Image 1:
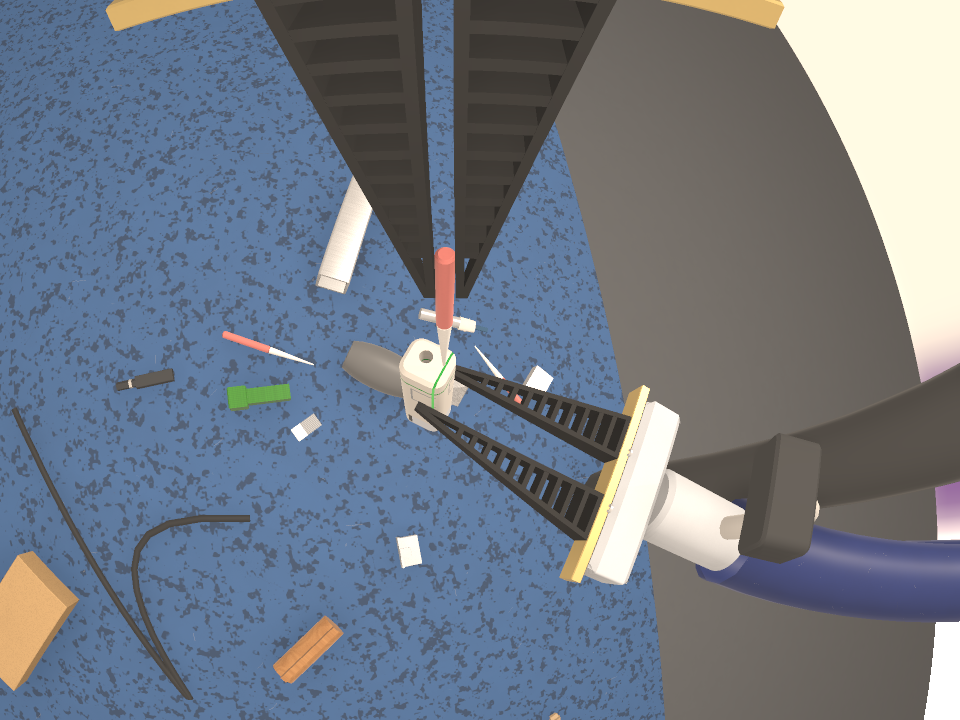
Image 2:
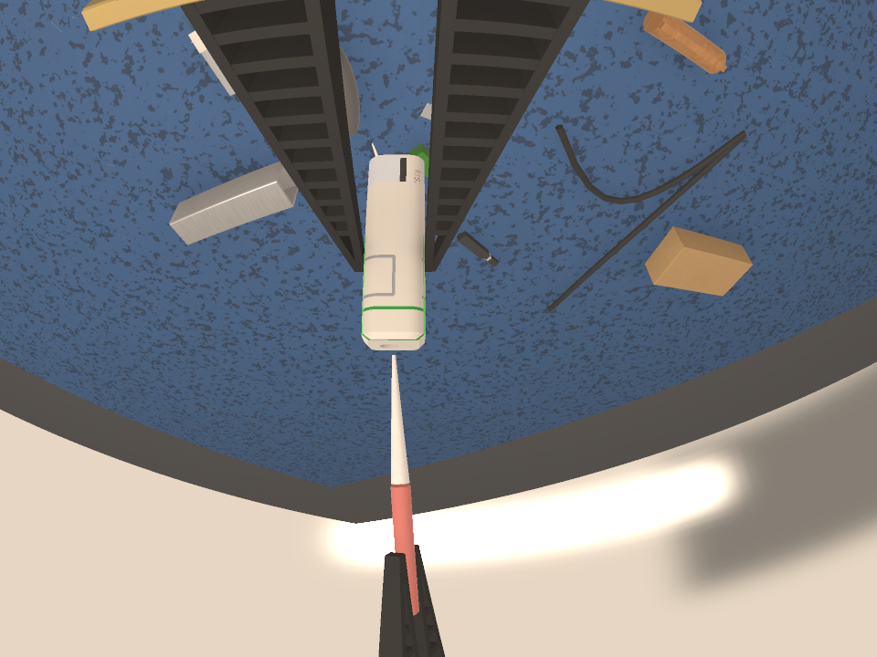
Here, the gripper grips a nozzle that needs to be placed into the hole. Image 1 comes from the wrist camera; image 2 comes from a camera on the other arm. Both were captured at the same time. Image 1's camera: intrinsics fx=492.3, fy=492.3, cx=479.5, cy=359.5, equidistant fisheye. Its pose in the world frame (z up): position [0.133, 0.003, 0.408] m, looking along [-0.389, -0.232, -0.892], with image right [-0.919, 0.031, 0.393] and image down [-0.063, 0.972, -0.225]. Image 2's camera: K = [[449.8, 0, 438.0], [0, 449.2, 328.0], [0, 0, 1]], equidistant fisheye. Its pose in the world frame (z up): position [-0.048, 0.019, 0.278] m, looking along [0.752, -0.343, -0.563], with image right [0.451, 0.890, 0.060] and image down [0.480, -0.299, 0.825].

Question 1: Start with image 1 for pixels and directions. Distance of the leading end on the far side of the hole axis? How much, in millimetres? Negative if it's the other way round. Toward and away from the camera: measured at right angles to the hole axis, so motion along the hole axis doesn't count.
-6.3

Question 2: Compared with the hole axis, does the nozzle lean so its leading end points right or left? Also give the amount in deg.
1° right

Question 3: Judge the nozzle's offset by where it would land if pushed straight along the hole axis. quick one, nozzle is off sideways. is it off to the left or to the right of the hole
to the right

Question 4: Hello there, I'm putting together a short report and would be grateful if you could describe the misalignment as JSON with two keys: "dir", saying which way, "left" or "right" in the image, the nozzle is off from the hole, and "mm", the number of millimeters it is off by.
{"dir": "right", "mm": 8.4}

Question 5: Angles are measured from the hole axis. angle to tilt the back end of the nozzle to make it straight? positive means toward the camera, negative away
-2°

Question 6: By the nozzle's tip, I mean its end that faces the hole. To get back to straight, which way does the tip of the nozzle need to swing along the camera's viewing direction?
Toward the camera
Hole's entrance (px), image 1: [426, 356]
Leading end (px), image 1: [443, 364]
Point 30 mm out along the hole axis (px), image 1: [425, 326]
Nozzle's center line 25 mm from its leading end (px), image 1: [444, 342]
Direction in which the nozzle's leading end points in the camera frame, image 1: [-0.07, 0.38, 0.92]
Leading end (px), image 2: [393, 355]
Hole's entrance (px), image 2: [389, 346]
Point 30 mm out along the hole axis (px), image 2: [389, 431]
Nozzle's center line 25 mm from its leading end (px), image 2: [397, 430]
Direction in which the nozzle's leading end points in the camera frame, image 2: [-0.06, -0.97, 0.23]
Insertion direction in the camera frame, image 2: [-0.02, -0.97, 0.24]
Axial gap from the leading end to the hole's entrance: 5.1 mm
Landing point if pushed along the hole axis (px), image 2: [393, 339]
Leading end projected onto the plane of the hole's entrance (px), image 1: [443, 369]
